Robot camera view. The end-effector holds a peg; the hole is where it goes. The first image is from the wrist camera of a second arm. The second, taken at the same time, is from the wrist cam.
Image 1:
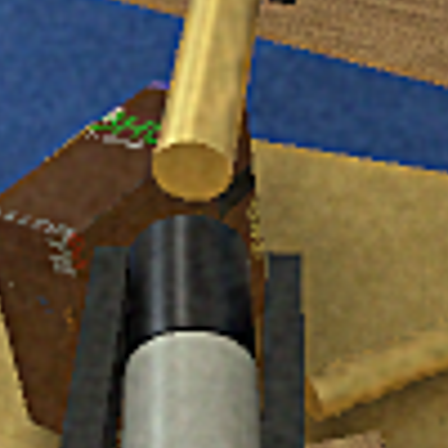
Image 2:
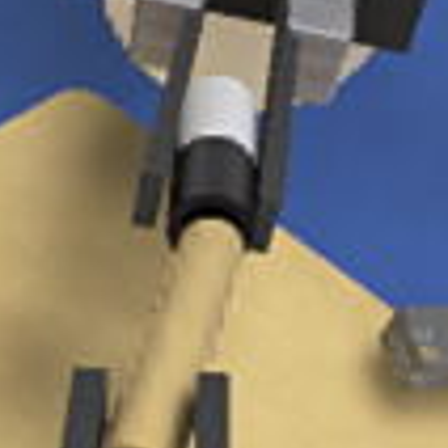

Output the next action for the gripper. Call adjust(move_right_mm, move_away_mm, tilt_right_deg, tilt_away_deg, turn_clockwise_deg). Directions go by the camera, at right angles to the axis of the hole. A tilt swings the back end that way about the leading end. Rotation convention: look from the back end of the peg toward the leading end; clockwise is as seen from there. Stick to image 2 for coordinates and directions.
adjust(-0.3, 5.1, 7, 8, 0)

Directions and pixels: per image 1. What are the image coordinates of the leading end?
(191, 171)

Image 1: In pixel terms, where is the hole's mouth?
(188, 261)

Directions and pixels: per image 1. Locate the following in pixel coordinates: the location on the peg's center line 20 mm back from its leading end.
(210, 77)

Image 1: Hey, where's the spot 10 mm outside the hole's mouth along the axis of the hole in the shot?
(187, 213)

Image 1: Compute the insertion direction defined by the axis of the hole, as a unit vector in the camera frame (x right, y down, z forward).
[-0.05, 0.69, -0.72]

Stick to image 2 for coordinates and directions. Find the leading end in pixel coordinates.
(211, 249)

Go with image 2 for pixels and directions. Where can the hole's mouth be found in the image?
(210, 232)

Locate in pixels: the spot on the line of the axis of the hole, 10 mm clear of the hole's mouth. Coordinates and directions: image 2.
(208, 264)

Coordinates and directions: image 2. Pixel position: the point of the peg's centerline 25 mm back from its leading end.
(187, 321)

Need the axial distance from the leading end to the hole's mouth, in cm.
1.29

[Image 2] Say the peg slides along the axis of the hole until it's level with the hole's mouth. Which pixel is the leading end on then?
(213, 207)

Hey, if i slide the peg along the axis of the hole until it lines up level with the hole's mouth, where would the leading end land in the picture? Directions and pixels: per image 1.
(192, 231)

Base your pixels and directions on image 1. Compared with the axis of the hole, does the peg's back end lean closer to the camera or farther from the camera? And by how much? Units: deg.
7 deg closer
